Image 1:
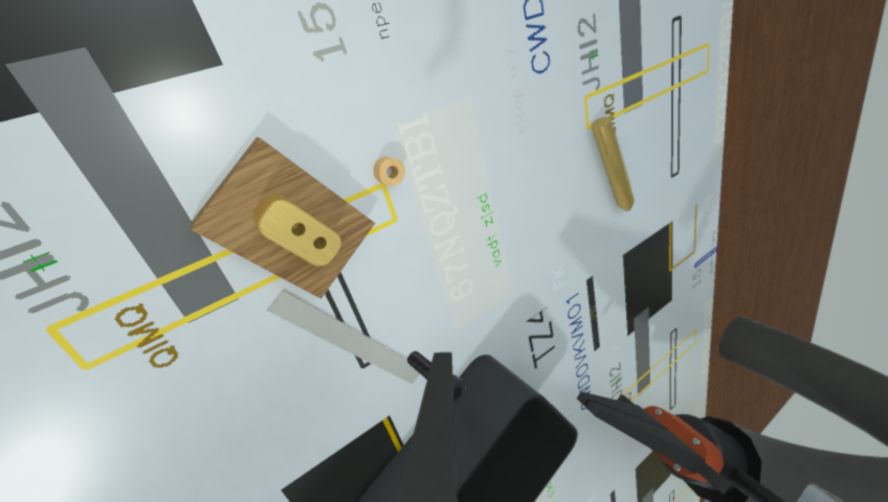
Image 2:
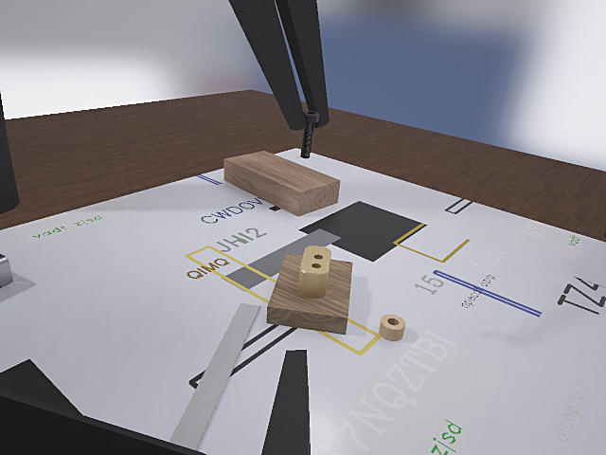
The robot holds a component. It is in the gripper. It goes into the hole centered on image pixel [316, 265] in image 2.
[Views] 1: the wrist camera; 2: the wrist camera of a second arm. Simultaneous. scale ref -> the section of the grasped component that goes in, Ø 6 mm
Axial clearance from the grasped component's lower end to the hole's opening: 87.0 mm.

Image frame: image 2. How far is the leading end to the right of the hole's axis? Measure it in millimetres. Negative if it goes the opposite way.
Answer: -14
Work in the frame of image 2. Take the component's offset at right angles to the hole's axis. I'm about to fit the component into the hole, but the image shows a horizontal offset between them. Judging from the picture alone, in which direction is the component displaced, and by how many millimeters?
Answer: Left, 14 mm.
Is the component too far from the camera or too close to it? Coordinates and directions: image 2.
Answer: Too close to the camera, by 22 mm.
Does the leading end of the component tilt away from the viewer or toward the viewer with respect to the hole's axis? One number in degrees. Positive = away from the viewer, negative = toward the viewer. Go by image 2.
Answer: 3
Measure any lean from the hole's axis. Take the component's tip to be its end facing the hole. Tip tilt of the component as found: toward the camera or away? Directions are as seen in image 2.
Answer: As found, the tip is tilted 3° away from the camera.
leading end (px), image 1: (413, 357)
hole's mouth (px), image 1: (320, 243)
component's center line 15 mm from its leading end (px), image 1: (435, 376)
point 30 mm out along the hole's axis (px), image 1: (337, 259)
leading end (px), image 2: (304, 157)
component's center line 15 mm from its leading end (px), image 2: (308, 132)
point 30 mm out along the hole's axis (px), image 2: (320, 228)
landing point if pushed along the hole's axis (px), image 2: (295, 280)
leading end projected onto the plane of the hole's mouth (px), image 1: (341, 281)
